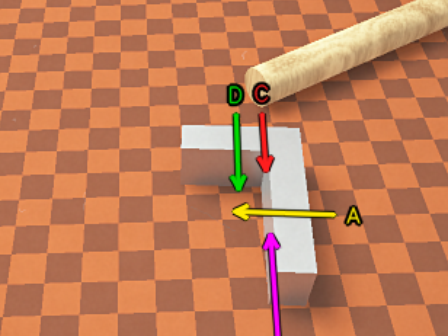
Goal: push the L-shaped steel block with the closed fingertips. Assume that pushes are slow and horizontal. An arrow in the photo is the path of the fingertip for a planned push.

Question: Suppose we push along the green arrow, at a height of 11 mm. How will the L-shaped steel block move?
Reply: It slides, and turns counterclockwise by about 10° (seen from above).
